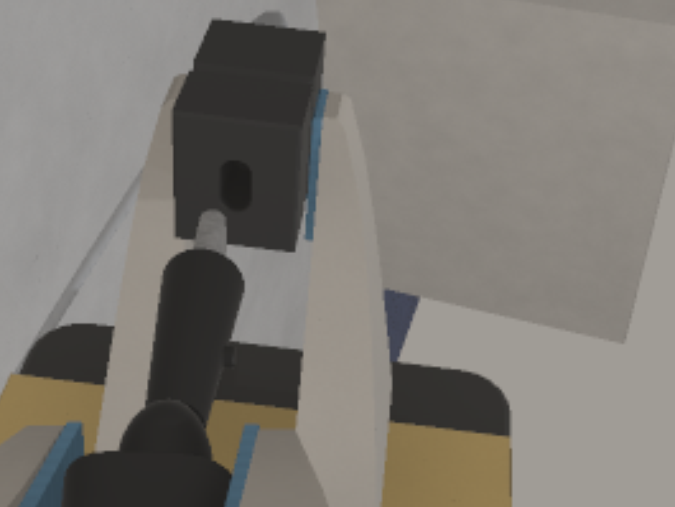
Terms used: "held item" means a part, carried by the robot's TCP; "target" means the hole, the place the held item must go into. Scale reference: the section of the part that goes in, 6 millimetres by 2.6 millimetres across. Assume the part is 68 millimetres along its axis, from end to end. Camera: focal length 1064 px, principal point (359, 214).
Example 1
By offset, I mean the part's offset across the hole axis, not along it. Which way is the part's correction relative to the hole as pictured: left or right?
Right
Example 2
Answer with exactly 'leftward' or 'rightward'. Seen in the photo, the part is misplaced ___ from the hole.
leftward
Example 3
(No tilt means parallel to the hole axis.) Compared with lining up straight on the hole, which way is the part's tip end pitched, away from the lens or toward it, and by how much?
Away from the lens, 2°
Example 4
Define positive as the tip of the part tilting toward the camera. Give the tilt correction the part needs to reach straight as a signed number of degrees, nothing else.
2
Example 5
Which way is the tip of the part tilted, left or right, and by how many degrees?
Left, 4 degrees
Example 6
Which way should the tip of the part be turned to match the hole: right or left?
Right
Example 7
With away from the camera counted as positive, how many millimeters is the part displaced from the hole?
-2.1 mm
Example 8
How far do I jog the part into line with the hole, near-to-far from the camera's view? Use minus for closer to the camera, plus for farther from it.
+2.1 mm
